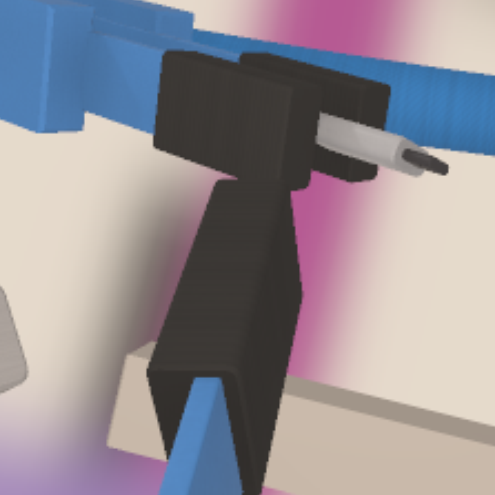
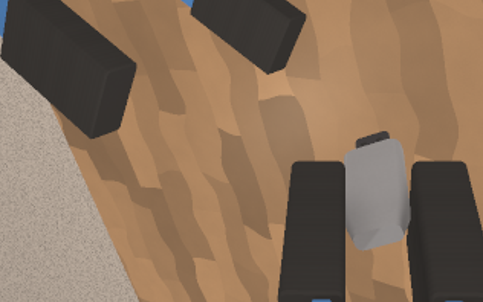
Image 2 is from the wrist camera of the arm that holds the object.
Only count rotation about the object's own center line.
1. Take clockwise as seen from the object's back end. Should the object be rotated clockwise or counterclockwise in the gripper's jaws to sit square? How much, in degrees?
20.3° clockwise
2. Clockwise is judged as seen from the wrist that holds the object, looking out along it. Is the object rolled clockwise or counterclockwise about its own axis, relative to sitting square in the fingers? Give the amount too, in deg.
20.3° counterclockwise
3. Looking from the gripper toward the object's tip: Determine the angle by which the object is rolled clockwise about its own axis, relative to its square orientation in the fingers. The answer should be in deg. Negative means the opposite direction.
-20.3
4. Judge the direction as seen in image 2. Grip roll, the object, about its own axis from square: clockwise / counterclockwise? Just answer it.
counterclockwise
